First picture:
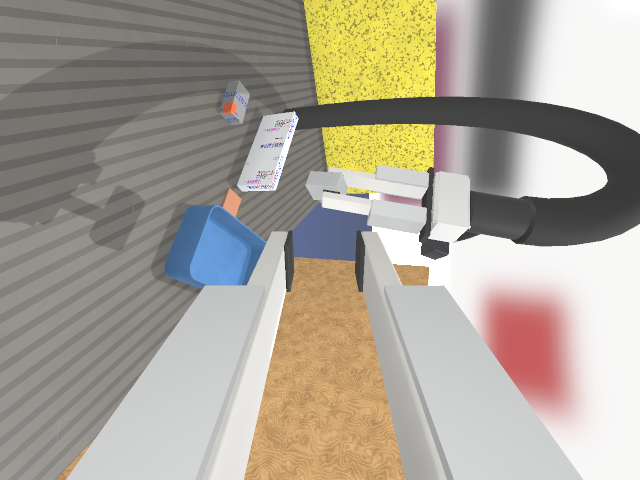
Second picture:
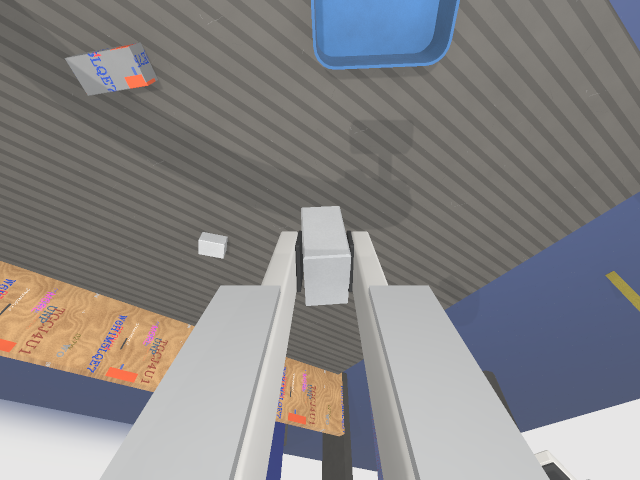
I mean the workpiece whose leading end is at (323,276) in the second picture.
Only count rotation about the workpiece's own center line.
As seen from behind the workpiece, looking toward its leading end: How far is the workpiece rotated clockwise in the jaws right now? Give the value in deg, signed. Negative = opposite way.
-5

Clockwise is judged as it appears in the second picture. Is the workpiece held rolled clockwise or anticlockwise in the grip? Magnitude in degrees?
5° anticlockwise

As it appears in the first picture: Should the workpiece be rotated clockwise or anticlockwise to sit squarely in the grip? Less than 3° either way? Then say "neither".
anticlockwise

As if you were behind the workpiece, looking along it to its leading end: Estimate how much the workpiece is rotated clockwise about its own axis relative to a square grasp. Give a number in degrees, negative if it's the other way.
-5
